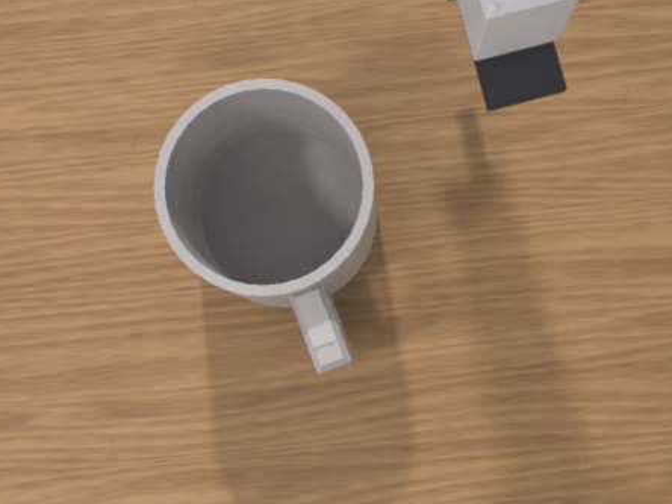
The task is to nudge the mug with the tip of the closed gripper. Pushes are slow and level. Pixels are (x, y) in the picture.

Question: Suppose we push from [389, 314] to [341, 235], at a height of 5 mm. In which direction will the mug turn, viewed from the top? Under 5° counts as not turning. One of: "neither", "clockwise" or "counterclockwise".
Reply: counterclockwise

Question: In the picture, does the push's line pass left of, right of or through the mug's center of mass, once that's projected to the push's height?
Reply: Right of it

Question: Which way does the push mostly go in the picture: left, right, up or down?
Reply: up
